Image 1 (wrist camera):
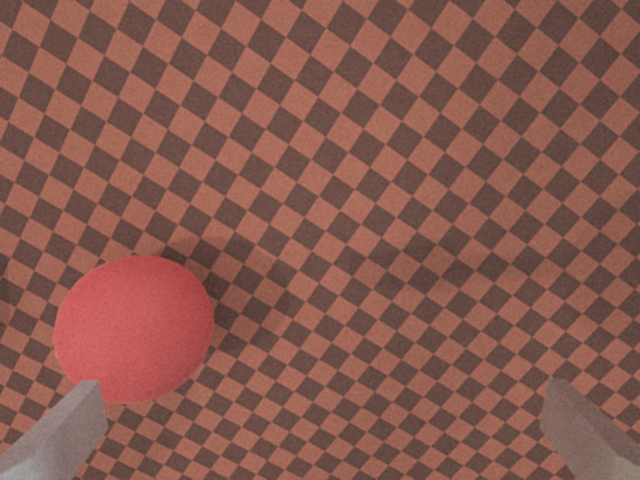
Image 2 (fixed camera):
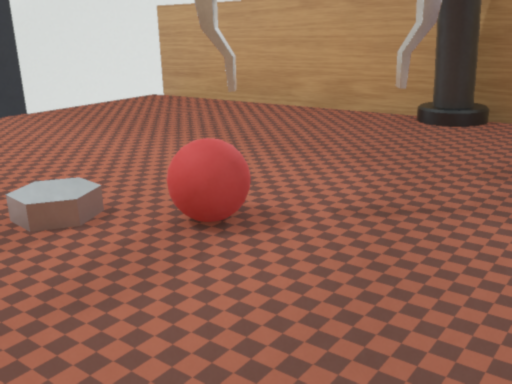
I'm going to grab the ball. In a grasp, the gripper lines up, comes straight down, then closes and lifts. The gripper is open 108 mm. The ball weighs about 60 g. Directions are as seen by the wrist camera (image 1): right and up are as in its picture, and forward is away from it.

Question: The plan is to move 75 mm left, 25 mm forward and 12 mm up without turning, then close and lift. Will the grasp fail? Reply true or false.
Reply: true

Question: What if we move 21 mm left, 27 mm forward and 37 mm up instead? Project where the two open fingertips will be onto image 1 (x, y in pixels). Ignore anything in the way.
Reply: [87, 251] and [428, 249]

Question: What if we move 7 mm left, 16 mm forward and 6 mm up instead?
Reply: [111, 360] and [488, 358]
